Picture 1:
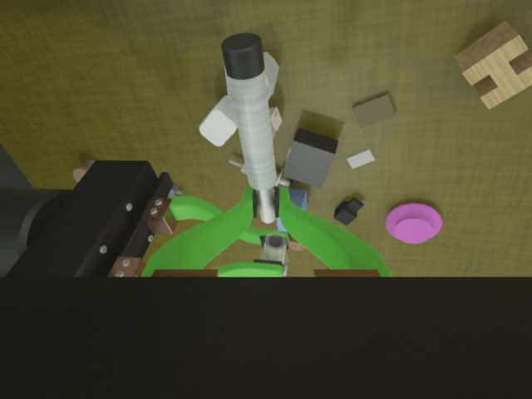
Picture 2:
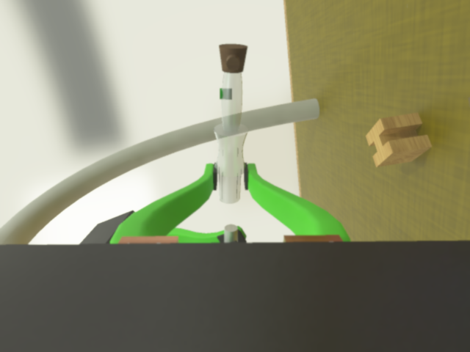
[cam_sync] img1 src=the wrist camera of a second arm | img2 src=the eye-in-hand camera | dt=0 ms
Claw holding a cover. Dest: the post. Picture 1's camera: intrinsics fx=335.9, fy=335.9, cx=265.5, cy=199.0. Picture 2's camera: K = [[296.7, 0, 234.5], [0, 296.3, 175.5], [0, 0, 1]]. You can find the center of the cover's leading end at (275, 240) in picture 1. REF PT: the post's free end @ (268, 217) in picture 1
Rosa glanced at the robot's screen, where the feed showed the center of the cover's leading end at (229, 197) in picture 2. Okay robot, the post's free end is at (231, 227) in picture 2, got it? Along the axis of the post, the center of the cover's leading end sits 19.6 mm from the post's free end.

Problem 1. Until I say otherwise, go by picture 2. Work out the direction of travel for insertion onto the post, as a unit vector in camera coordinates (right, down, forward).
[-0.01, 0.91, 0.41]
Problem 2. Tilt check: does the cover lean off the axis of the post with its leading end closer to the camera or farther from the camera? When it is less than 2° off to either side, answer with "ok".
Farther
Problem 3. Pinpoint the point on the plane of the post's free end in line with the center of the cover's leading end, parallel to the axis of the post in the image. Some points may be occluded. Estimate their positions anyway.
(229, 225)
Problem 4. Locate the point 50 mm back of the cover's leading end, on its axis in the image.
(231, 117)
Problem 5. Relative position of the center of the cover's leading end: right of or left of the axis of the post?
Left
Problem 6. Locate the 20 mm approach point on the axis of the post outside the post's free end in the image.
(231, 199)
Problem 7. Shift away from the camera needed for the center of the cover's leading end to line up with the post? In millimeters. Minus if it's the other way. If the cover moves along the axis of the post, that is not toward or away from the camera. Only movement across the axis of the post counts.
-2.4
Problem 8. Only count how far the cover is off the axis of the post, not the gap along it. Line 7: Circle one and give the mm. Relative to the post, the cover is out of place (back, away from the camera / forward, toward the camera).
Back, away from the camera, 2.4 mm
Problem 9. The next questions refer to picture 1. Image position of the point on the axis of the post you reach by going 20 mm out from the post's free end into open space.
(271, 239)
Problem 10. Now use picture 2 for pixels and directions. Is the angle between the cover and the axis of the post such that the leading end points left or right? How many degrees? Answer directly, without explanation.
Left, 1°
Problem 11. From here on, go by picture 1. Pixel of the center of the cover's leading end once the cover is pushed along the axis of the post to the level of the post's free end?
(272, 218)
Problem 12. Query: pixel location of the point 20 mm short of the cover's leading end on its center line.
(273, 258)
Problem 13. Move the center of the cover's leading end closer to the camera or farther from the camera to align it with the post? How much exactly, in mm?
Farther, 1.7 mm
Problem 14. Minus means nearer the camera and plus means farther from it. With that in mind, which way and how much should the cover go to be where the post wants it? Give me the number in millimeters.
+1.7 mm
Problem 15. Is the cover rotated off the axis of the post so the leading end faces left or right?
Right
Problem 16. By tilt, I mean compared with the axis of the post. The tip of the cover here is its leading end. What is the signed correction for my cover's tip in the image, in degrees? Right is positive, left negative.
-7°
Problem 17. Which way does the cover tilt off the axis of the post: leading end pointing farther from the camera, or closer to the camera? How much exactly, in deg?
Closer, 3°
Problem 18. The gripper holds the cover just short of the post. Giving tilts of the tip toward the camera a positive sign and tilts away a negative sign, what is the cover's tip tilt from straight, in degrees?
+3°
